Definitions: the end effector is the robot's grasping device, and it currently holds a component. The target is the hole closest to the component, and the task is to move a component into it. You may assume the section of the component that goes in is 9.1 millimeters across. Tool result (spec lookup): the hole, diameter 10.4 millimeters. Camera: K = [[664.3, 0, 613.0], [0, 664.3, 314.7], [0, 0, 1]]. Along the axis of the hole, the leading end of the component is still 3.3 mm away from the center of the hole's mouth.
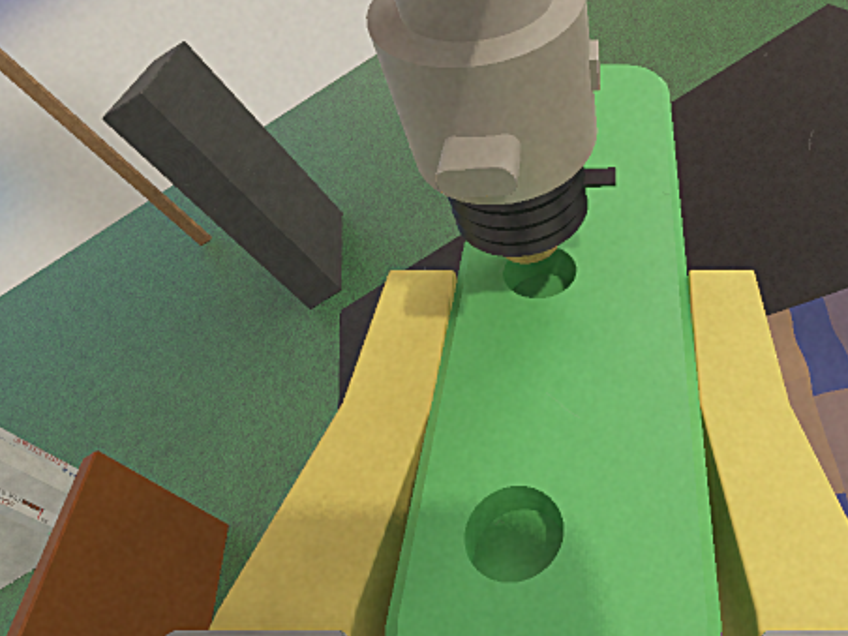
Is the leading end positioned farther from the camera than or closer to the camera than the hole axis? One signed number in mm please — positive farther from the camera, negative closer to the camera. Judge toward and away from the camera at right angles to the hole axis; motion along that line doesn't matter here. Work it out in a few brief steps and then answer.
Leading end at [528, 240], hole at [540, 271]
Gap along the axis ≈ 3.3 mm
Pushed straight in, it lands at [531, 256]
Its miss has a component of 15.0 px farther from the camera
Scale that way ≈ 5.01 px/mm
Offset = 15.0 / 5.01 = 3.0 mm
Answer: 3.0
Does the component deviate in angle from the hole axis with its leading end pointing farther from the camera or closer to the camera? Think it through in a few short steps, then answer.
If it were straight, the component would be seen about 47° from end-on
It's seen about 45° from end-on
Its back end leans 47 - 45 = 2° closer to the camera, so its leading end points farther from the camera
Answer: Farther
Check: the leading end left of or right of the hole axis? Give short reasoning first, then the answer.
Leading end at [528, 240], hole at [540, 271]
Gap along the axis ≈ 3.3 mm
Pushed straight in, it lands at [531, 256]
Its miss has a component of 7.0 px left
Scale that way ≈ 7.07 px/mm
Offset = 7.0 / 7.07 = 1.0 mm
Answer: Left
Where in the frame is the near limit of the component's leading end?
[531, 262]
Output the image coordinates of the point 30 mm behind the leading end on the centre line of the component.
[485, 39]
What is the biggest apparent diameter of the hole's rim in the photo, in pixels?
74 px
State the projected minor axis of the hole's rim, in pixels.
53 px
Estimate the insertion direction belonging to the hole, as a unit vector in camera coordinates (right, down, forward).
[0.00, 0.64, 0.77]
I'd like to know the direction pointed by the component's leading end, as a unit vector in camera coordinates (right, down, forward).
[0.05, 0.61, 0.79]
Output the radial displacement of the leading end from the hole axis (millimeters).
3.2 mm
